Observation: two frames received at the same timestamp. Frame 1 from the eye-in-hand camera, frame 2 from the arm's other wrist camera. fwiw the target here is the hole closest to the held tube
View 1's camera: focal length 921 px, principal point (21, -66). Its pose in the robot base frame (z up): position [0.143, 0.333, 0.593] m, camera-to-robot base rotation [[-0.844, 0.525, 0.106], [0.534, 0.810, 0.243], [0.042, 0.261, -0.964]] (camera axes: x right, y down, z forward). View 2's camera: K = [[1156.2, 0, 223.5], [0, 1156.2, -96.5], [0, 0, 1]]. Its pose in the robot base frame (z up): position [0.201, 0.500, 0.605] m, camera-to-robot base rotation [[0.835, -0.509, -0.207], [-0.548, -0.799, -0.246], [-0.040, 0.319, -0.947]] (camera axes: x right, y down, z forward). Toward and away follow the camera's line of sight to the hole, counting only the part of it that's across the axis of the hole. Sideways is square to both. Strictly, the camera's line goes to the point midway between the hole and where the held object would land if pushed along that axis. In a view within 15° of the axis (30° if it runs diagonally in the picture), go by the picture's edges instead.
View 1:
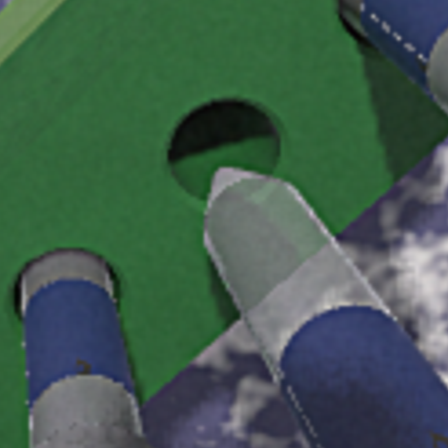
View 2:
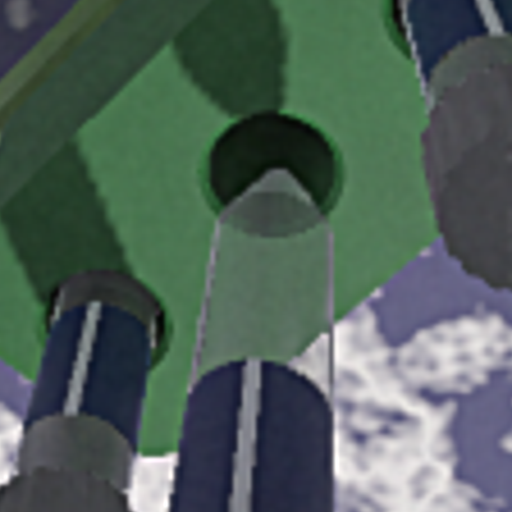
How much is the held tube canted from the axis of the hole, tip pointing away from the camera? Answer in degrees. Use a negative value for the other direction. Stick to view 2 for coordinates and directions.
-1.8
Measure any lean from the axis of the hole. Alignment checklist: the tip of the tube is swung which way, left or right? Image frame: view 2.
right
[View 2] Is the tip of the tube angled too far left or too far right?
Too far right
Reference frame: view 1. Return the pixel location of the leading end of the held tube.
(225, 178)
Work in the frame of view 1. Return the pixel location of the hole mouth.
(226, 156)
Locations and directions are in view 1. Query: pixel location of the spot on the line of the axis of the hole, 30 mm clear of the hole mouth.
(281, 261)
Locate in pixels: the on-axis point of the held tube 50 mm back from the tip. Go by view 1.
(360, 389)
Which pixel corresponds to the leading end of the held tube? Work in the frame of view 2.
(279, 180)
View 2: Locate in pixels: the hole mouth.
(271, 174)
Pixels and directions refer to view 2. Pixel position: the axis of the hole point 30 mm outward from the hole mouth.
(270, 302)
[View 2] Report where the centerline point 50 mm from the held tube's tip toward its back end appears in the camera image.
(256, 447)
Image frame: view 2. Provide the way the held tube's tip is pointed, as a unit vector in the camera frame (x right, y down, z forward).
[0.09, -0.35, 0.93]
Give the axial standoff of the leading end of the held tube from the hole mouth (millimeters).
4.3 mm
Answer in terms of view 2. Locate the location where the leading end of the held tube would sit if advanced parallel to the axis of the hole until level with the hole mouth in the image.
(278, 164)
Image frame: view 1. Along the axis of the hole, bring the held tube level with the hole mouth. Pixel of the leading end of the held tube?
(219, 165)
